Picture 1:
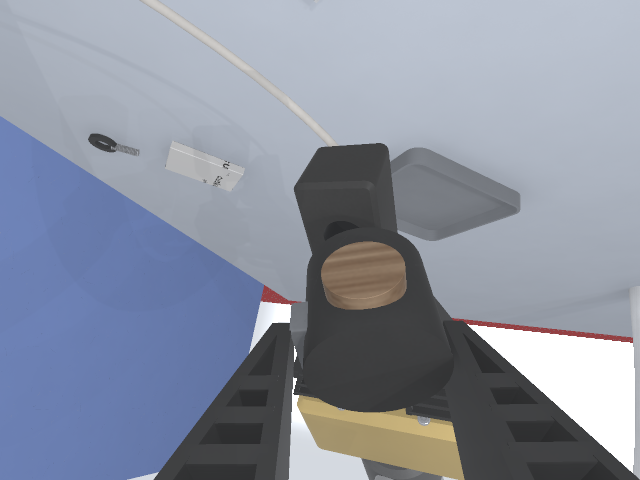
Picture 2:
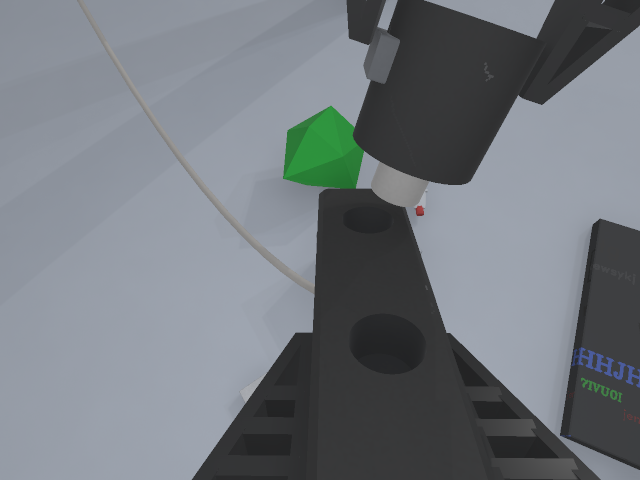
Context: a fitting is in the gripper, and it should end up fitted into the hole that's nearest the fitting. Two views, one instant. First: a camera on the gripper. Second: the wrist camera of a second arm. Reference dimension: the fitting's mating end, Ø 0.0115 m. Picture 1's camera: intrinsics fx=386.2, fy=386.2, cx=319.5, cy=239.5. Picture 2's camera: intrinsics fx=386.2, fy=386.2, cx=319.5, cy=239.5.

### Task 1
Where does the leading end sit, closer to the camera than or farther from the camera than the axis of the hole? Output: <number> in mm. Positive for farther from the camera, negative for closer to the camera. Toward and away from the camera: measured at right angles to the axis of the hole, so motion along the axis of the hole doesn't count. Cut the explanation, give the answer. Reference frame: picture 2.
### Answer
3
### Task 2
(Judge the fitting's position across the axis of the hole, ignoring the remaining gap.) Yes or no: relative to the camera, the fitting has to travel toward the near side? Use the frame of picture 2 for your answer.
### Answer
Yes
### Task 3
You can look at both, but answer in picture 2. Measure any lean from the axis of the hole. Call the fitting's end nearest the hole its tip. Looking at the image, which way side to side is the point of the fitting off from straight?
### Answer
Left
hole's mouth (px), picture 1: (344, 238)
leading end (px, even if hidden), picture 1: (360, 246)
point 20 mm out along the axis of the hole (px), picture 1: (323, 293)
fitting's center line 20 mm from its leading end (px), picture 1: (368, 307)
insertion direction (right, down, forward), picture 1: [0.28, -0.63, 0.72]
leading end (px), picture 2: (394, 193)
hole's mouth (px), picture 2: (367, 219)
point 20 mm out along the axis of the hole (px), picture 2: (372, 133)
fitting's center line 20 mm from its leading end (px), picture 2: (432, 105)
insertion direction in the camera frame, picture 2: [0.02, 0.83, 0.56]
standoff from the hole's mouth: 5 mm
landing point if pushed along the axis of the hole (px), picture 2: (392, 214)
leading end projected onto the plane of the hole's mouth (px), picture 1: (365, 233)
